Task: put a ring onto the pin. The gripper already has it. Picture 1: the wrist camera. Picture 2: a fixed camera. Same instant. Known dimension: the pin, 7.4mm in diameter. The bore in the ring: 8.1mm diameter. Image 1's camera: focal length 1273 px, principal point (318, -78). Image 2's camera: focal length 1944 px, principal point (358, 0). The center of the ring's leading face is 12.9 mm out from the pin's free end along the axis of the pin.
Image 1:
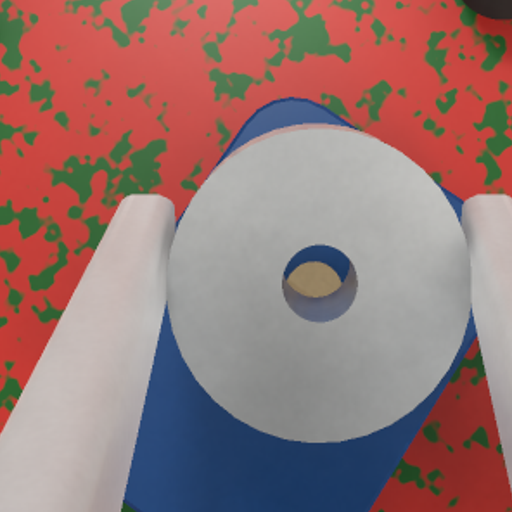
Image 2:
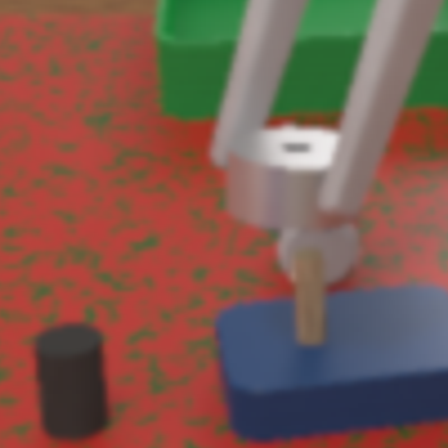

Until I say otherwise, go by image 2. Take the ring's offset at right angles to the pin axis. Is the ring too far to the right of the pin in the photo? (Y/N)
N
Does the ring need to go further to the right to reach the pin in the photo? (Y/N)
Y
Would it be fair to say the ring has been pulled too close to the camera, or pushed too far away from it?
pulled
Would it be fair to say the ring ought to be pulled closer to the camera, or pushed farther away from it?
pushed
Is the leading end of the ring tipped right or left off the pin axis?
left
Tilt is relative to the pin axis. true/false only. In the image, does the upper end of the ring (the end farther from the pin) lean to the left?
false
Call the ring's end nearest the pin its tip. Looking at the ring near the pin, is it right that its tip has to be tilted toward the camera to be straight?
No
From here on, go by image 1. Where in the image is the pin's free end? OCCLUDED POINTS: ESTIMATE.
(313, 291)
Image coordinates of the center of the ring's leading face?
(315, 262)
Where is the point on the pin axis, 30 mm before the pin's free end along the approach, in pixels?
(312, 296)
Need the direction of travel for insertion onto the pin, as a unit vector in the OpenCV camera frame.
[0.00, 0.26, 0.97]
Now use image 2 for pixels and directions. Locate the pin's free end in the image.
(308, 254)
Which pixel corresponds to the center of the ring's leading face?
(294, 210)
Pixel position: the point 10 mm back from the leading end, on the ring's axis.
(295, 170)
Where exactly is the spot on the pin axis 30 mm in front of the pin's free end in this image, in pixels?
(302, 140)
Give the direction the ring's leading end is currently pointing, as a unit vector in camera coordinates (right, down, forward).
[-0.05, 0.98, 0.21]
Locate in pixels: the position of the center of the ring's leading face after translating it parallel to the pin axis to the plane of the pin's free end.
(296, 258)
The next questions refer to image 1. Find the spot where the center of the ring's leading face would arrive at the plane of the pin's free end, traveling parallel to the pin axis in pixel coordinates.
(315, 262)
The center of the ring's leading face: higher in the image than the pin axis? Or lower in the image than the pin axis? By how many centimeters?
0.36 cm higher
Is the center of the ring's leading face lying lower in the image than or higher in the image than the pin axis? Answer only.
higher
